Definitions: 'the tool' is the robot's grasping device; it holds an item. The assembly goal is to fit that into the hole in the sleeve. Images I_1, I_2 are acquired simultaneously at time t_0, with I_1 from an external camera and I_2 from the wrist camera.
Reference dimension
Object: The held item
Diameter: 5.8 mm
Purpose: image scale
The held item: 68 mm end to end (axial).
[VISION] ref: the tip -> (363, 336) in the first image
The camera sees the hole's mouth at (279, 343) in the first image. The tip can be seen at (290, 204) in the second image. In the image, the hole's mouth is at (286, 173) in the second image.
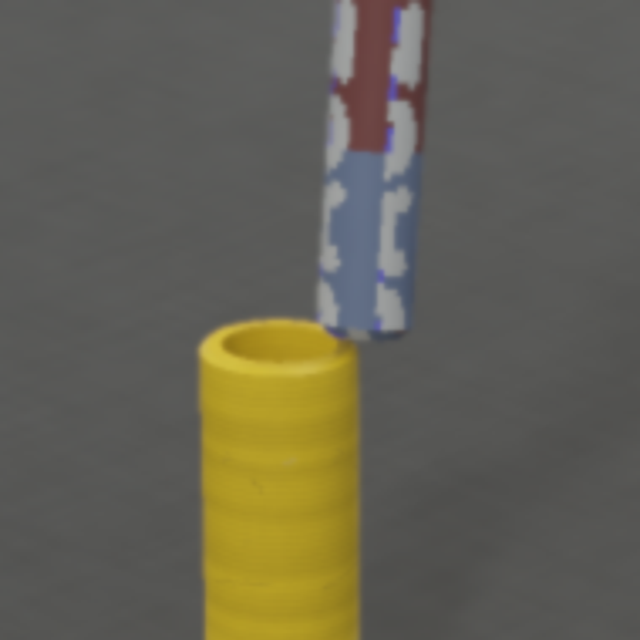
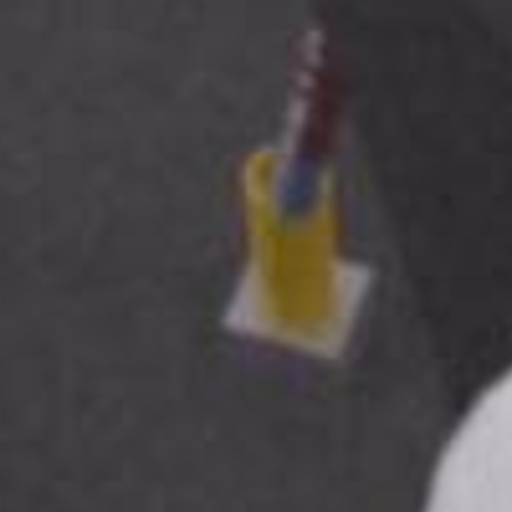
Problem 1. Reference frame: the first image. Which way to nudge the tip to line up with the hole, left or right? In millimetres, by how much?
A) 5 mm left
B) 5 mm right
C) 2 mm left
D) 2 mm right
A
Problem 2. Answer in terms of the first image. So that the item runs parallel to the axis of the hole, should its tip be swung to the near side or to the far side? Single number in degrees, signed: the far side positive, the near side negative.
12
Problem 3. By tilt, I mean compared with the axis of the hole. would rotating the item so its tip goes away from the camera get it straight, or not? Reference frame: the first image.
yes
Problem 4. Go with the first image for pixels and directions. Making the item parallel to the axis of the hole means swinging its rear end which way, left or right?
left
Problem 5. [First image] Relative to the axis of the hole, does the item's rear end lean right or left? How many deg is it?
right, 4 degrees
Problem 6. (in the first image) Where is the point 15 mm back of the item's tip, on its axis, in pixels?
(379, 87)
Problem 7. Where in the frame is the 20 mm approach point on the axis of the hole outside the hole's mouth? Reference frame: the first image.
(275, 21)
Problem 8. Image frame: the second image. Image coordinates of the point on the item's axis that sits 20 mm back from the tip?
(320, 88)
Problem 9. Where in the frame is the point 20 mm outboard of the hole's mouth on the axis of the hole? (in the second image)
(274, 51)
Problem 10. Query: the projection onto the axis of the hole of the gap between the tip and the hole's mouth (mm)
1 mm
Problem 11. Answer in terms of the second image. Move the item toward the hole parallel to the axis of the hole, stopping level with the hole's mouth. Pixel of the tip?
(290, 208)
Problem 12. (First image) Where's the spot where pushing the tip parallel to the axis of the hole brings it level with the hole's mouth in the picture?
(363, 346)
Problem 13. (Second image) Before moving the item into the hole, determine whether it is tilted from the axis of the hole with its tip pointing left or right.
left
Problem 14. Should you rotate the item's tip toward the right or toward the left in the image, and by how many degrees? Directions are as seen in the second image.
Toward the right, 12°
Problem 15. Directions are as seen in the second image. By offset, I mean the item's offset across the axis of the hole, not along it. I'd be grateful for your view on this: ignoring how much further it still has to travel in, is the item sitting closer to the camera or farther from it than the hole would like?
closer
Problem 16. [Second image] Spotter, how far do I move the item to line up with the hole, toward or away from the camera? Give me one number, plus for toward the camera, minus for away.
-5 mm
